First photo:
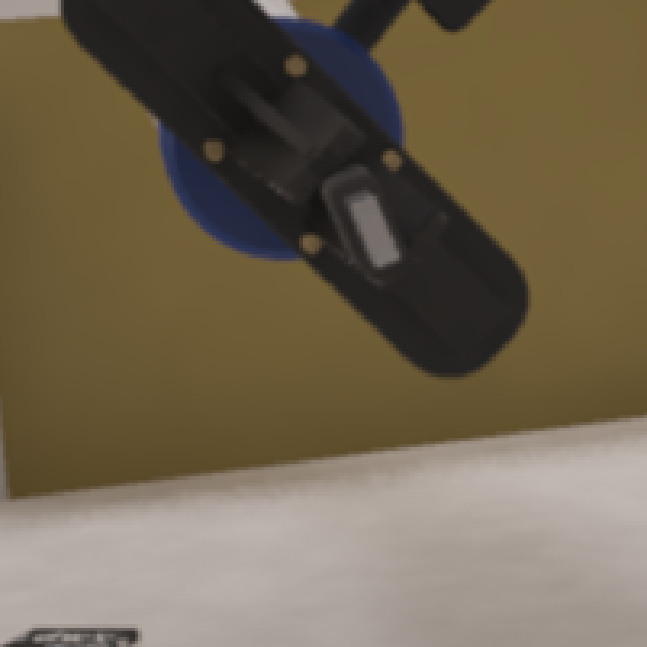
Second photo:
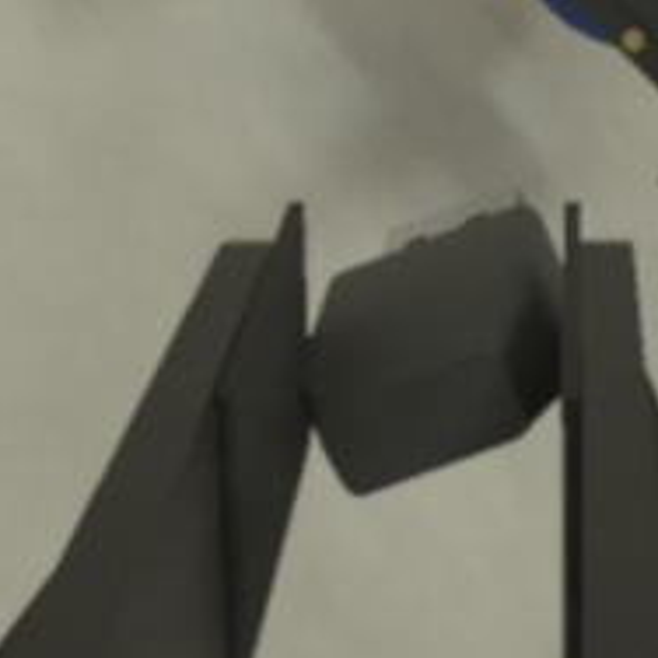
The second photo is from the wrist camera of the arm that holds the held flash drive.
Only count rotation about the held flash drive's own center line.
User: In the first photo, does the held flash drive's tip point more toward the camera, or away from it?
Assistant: toward
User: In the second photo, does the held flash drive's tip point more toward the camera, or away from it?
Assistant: away
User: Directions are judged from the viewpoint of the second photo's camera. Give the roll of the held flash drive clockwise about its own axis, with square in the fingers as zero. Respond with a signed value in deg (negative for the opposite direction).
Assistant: -22
